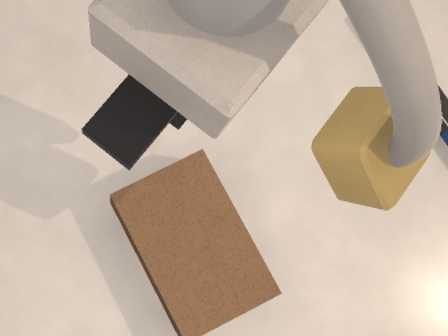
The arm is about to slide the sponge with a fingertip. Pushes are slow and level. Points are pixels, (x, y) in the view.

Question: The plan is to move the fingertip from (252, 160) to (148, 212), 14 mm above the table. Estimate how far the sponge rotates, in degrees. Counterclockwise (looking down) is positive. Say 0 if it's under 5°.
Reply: 42
